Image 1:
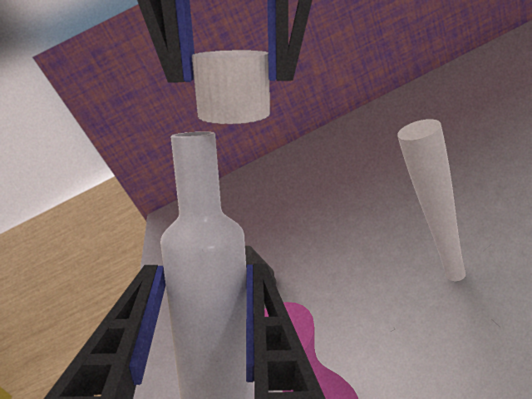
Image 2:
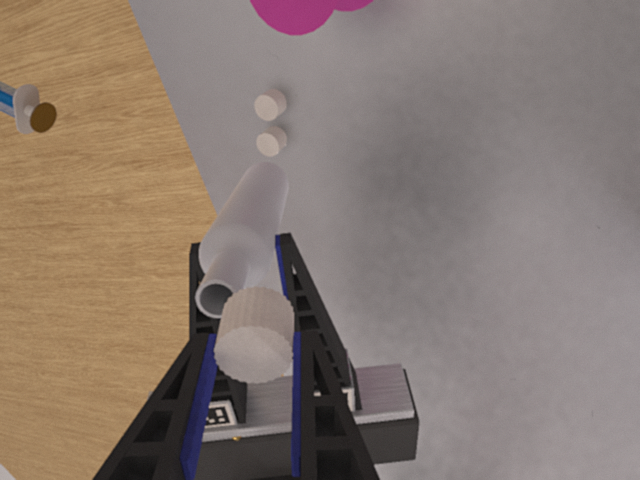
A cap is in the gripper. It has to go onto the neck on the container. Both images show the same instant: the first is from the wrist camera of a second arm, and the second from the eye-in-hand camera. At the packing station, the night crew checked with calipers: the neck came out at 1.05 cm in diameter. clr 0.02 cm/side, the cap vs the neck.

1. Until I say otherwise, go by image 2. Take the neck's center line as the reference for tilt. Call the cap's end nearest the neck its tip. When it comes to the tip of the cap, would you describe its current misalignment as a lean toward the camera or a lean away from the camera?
Toward
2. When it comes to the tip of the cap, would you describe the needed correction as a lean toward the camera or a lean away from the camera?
Away
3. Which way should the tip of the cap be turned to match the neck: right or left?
Right
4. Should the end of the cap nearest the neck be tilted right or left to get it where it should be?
right
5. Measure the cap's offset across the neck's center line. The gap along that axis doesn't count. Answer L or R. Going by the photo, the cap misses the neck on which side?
R
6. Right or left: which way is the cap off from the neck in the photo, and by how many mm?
Right, 10.4 mm
